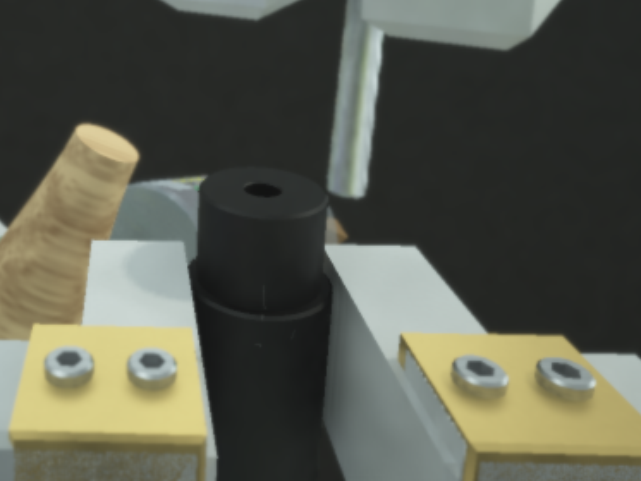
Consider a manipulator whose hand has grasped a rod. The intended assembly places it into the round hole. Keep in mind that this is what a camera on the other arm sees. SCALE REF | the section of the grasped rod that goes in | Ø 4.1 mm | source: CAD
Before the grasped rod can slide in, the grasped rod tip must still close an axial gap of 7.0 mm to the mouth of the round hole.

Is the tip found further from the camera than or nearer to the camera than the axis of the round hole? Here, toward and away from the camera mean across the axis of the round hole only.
nearer
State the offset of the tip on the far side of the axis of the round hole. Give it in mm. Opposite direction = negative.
-15.7
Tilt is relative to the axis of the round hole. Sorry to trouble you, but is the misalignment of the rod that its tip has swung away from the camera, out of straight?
No
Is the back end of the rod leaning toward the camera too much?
No
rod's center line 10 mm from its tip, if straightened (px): (353, 105)
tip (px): (345, 194)
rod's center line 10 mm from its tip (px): (355, 102)
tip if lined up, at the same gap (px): (265, 139)
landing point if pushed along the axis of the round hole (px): (340, 253)
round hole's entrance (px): (262, 189)
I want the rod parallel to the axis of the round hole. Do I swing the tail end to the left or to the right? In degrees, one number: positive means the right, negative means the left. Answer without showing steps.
-2
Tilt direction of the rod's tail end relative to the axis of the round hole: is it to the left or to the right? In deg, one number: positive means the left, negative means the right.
-2
